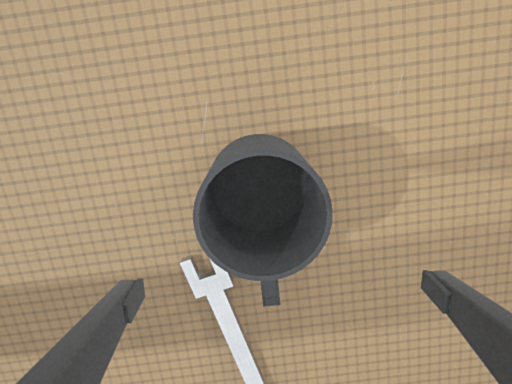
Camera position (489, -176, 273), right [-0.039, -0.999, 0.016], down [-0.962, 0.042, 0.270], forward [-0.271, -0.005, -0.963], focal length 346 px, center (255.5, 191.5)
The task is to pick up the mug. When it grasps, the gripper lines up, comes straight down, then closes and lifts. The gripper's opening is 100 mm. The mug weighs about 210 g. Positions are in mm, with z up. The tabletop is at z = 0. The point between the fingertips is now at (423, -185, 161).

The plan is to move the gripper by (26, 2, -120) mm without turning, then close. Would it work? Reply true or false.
false

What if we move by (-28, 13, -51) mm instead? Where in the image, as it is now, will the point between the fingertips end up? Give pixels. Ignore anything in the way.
(251, 279)

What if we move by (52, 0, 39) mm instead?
(295, 163)
